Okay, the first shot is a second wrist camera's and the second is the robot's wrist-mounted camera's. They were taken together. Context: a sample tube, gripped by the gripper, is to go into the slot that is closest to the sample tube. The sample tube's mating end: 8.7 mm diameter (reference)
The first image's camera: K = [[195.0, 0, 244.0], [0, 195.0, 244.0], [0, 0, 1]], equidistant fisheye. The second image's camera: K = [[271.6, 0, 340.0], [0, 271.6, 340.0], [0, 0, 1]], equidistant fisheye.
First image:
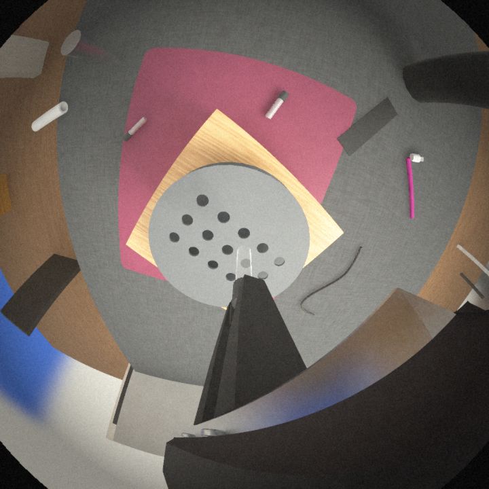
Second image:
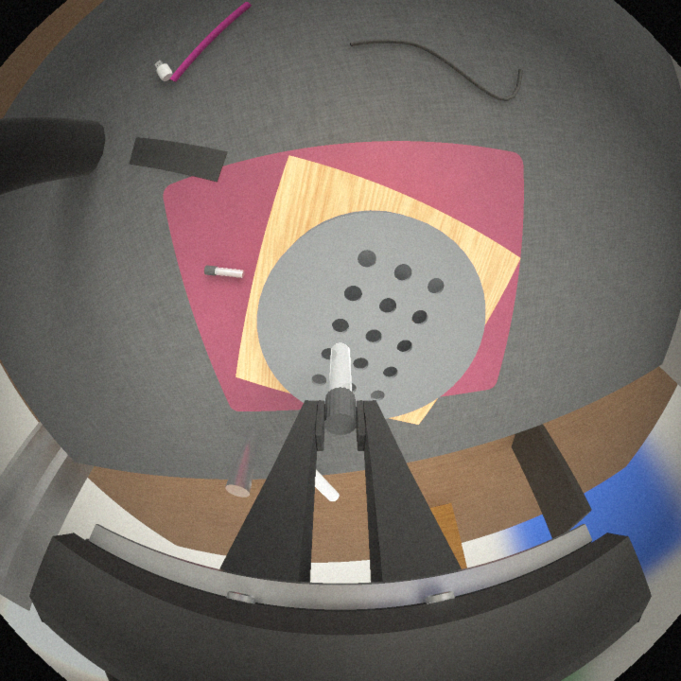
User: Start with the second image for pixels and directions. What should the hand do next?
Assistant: It's lined up and straight, so slide it straight in.
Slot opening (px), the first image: (243, 233)
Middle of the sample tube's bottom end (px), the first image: (243, 250)
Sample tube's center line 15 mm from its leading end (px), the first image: (243, 264)
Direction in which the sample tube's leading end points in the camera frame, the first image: [0.00, -0.50, 0.87]
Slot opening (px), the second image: (340, 326)
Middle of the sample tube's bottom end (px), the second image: (340, 350)
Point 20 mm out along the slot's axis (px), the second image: (340, 345)
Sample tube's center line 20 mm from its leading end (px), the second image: (340, 376)
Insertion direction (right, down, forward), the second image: [0.00, -0.50, 0.87]
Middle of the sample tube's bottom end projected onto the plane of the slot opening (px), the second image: (340, 326)
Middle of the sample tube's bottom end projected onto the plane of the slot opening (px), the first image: (244, 233)
